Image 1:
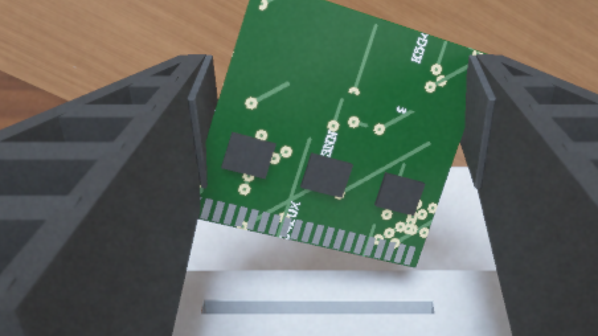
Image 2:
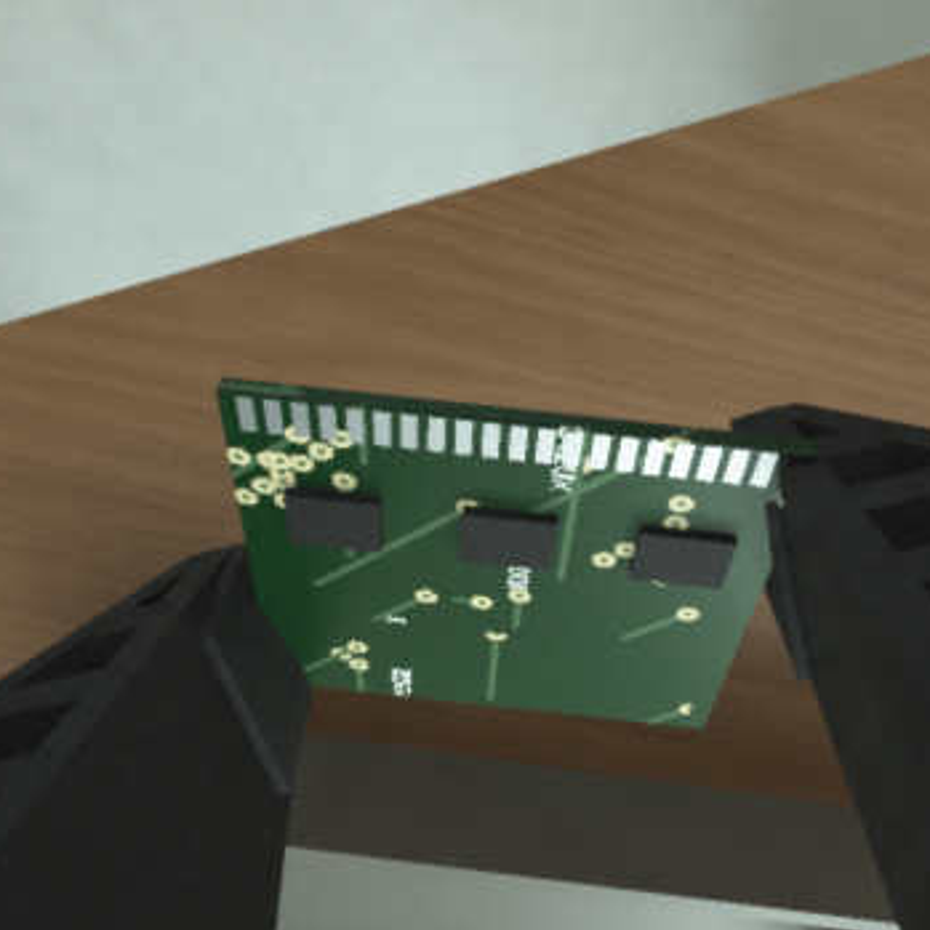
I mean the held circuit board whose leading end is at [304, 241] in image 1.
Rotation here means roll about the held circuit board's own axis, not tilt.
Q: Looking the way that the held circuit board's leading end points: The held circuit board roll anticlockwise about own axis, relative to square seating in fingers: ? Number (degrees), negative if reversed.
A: +12
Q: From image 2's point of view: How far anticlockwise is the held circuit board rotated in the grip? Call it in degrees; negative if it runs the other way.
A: -12
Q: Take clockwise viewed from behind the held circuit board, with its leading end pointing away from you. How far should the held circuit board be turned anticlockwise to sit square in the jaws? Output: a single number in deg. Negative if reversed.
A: -12
